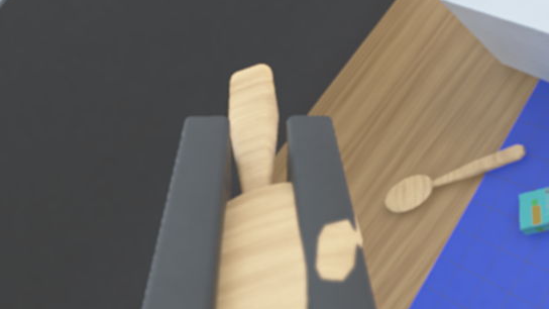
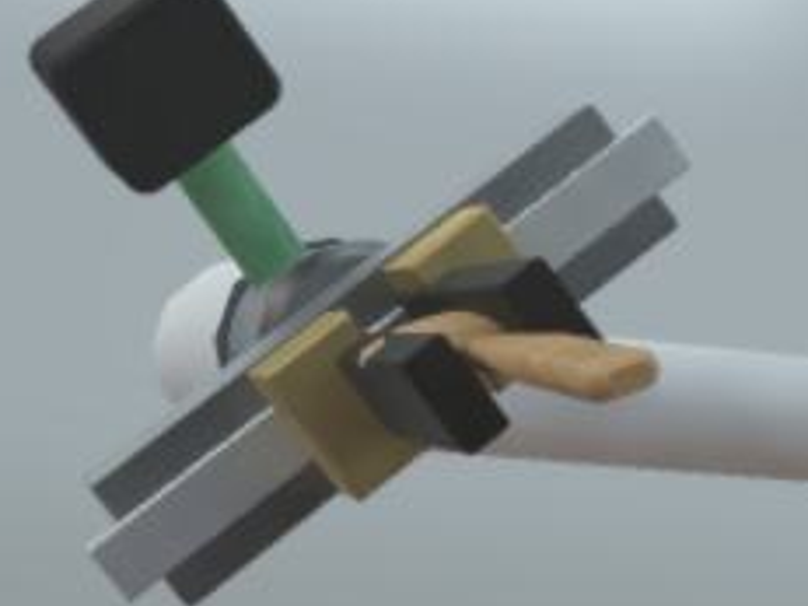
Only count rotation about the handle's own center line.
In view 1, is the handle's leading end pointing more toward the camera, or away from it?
away
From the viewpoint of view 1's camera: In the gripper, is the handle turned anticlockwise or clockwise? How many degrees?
anticlockwise, 20°
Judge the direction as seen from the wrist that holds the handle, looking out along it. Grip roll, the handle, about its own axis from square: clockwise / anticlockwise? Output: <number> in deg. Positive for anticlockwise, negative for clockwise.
20
